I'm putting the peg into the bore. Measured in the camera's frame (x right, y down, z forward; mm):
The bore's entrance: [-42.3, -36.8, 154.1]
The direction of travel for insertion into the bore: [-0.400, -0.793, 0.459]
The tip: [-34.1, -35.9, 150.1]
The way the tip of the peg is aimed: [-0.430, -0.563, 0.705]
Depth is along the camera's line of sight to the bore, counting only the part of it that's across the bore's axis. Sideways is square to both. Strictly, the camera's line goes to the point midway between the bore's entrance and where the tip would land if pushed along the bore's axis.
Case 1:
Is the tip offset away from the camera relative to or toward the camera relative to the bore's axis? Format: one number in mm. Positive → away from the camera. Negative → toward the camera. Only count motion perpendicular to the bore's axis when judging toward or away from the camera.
-2.6
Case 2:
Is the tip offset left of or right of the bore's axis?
right
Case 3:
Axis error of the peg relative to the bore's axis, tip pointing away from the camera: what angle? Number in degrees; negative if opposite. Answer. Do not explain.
+19
